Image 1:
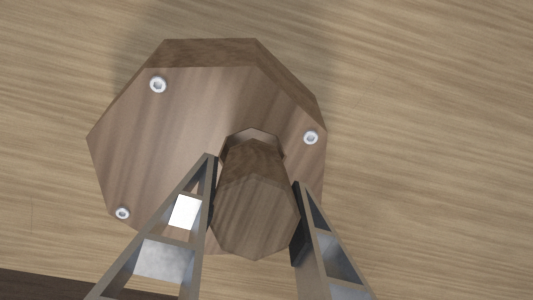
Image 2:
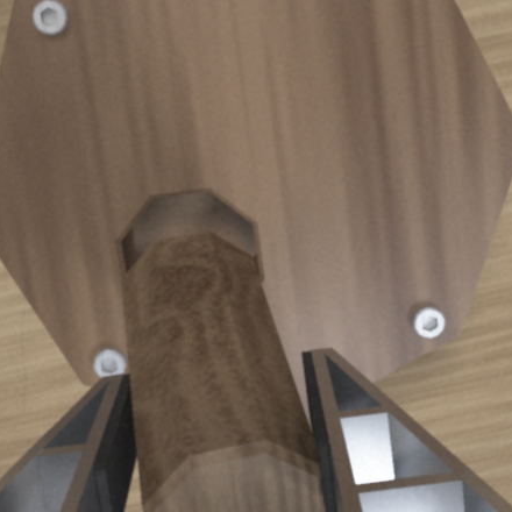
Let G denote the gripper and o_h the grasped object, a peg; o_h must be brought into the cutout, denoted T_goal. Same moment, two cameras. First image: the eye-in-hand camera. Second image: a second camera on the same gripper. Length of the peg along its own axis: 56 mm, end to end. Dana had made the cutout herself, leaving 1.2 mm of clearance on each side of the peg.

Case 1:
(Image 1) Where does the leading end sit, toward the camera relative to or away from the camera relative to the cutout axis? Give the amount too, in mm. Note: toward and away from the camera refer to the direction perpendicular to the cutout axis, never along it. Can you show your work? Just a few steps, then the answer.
Image 1: leading end at (253, 168), cutout at (252, 157)
Image 2: leading end at (189, 286), cutout at (190, 260)
Let g be the gap along the axis, d the offset away from image 1's camera, and s the offset to the right in image 1
s ≈ 0.6 mm
In image 1 it looks 4.8 mm out along the axis: 0.55 g + 0.84 d = 4.8
In image 2 it looks 5.1 mm out along the axis: 0.29 g - 0.75 d + 0.59 s = 5.1
Solving: g = 11.6 mm, d = -1.9 mm
=> 1.9 mm toward
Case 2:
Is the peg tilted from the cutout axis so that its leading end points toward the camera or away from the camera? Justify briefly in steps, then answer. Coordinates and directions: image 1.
If it were straight, the peg would be seen about 35° from end-on
It's seen about 15° from end-on
Its tail end leans 35 - 15 = 20° toward the camera, so its leading end points away from the camera
=> Away
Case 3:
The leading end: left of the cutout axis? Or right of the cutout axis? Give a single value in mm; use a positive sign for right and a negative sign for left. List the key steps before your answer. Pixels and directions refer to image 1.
Leading end at (253, 168), cutout at (252, 157)
Gap along the axis ≈ 11.5 mm
Pushed straight in, it lands at (253, 154)
Its miss has a component of 1.4 px right
Scale that way ≈ 2.18 px/mm
Offset = 1.4 / 2.18 = 0.6 mm
=> 0.6
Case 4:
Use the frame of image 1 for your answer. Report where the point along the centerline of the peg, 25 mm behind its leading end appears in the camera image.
(253, 186)
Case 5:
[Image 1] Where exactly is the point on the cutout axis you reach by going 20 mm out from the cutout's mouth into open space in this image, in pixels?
(252, 183)
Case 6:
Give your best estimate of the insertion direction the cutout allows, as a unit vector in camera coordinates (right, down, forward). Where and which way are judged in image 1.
[-0.03, -0.53, 0.85]
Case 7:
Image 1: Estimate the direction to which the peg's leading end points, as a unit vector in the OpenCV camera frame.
[-0.03, -0.22, 0.98]
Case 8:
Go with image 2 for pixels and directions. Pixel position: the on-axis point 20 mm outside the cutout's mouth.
(185, 291)
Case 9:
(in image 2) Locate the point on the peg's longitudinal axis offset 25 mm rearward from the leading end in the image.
(207, 371)
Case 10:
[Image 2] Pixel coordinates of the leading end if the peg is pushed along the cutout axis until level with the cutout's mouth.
(192, 269)
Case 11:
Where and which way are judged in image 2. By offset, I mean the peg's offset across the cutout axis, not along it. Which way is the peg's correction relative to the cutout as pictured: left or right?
Left
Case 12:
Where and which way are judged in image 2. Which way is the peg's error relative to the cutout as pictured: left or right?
Right
